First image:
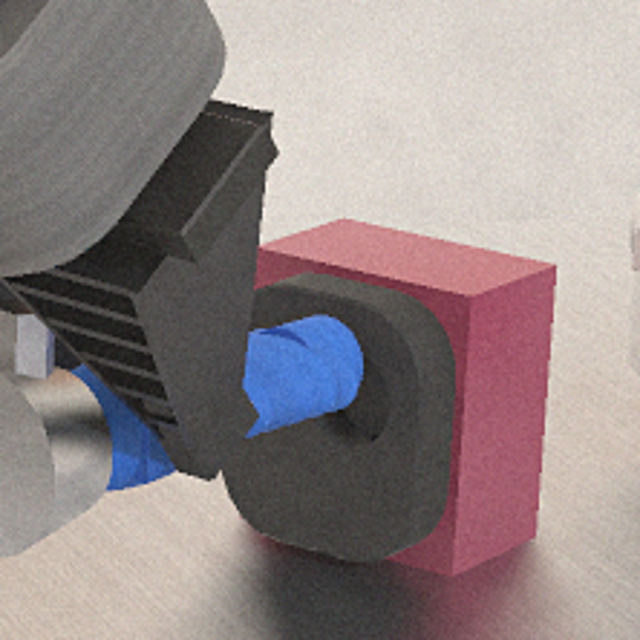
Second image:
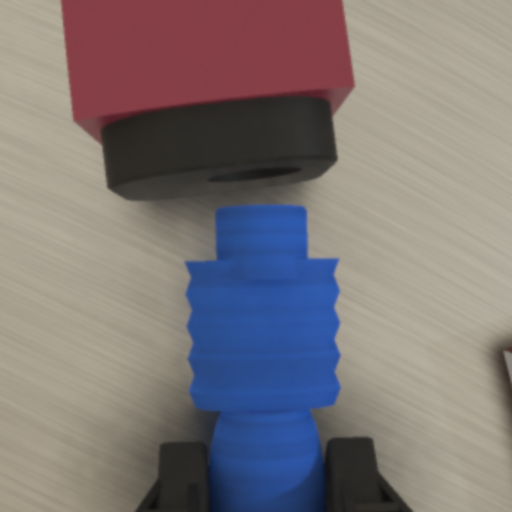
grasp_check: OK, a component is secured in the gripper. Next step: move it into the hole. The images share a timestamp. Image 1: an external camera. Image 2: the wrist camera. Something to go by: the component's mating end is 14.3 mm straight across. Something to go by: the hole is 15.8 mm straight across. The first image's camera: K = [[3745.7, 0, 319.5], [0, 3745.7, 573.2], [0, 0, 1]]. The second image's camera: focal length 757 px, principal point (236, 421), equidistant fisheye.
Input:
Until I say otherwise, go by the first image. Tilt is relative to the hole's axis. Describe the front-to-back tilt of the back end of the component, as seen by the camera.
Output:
Leaning away from the camera
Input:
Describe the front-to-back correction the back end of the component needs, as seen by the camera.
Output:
Leaning toward the camera
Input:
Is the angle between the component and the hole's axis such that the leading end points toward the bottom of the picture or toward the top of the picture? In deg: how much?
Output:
2.7° down
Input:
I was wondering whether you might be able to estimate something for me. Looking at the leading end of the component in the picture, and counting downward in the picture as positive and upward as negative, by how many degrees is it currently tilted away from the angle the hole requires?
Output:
+2.7°
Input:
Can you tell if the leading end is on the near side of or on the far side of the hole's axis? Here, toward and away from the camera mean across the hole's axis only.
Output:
near side
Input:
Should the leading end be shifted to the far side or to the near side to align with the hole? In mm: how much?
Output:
4 mm to the far side
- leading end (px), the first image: (328, 360)
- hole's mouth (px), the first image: (347, 397)
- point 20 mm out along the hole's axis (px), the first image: (274, 426)
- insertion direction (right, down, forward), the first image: [0.56, -0.25, 0.79]
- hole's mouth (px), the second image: (254, 174)
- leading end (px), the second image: (261, 207)
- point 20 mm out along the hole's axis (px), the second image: (268, 293)
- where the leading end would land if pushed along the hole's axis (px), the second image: (256, 169)
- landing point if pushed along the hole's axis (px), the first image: (350, 352)
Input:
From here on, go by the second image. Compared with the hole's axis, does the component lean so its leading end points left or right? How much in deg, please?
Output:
5.4° right
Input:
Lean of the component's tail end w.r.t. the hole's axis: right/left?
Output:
left
